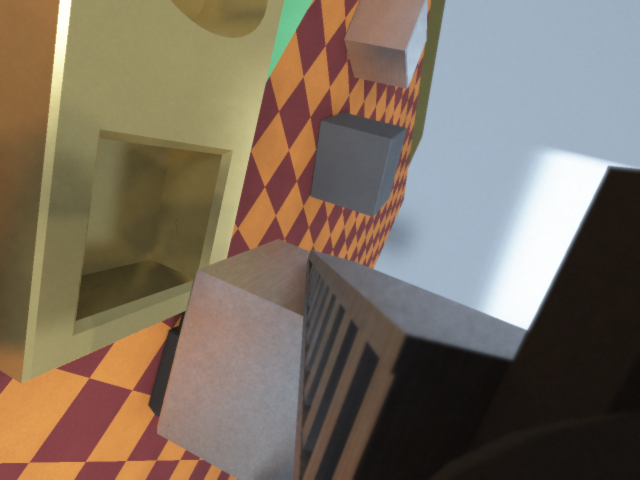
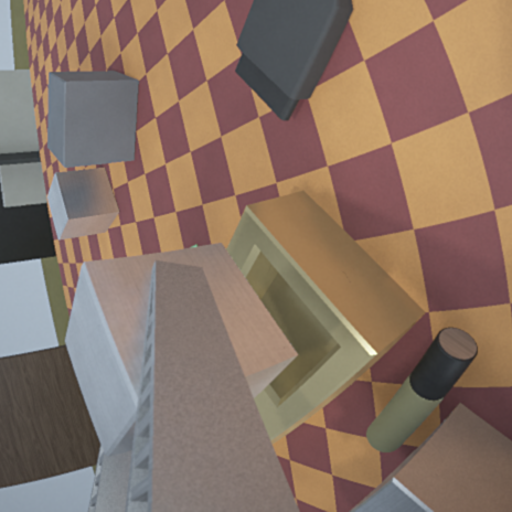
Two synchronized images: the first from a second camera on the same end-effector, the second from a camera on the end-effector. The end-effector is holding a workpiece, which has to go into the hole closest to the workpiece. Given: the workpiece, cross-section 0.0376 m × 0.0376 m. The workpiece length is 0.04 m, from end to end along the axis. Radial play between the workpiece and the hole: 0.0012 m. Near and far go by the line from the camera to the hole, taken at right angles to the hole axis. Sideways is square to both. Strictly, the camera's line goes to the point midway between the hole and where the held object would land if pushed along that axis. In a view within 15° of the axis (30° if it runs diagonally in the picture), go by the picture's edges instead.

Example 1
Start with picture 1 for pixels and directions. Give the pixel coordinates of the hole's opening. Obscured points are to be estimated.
(165, 228)
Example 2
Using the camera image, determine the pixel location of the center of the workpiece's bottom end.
(223, 320)
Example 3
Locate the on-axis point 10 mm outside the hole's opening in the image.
(197, 240)
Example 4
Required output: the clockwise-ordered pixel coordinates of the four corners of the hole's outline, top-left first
(107, 141), (227, 156), (201, 281), (82, 324)
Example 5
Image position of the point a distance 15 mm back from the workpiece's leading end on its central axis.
(278, 346)
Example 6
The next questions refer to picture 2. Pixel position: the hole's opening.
(267, 331)
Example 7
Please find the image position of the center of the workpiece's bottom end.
(231, 334)
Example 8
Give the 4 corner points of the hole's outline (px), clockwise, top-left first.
(256, 252), (333, 345), (276, 401), (218, 319)
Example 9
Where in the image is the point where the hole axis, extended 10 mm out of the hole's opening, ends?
(244, 342)
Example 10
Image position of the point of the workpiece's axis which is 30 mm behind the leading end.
(130, 360)
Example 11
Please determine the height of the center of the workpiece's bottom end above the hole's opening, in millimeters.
22.9 mm
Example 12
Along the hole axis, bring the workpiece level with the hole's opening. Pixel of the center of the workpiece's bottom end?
(290, 307)
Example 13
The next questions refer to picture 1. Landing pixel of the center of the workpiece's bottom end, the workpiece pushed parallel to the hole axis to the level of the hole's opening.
(151, 286)
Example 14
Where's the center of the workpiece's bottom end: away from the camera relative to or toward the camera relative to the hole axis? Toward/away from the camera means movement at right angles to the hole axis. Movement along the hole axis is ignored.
Away
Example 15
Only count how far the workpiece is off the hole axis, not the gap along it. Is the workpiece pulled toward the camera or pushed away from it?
pushed
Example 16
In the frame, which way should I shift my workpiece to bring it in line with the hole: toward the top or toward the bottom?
top
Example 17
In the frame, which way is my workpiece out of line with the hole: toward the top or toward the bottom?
bottom
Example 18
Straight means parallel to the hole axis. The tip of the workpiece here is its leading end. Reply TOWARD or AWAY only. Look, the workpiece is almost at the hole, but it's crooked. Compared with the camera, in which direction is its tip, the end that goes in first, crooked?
TOWARD
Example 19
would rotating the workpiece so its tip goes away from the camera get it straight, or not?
yes
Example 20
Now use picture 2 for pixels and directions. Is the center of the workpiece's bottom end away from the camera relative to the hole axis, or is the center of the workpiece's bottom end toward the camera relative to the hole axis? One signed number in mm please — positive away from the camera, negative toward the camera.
-15.7
